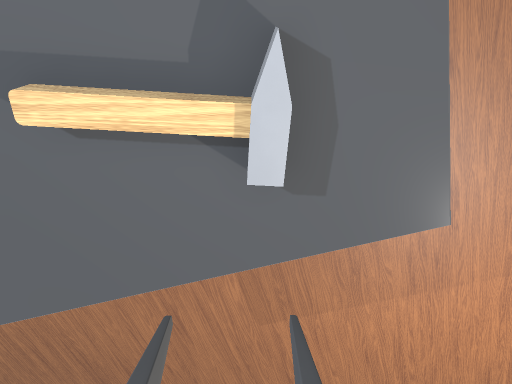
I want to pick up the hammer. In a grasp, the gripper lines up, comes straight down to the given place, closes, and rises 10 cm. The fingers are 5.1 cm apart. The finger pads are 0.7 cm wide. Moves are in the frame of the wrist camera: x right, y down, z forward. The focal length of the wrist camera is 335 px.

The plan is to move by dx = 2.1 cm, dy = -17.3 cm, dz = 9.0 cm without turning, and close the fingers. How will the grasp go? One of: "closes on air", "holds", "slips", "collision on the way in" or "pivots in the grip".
slips
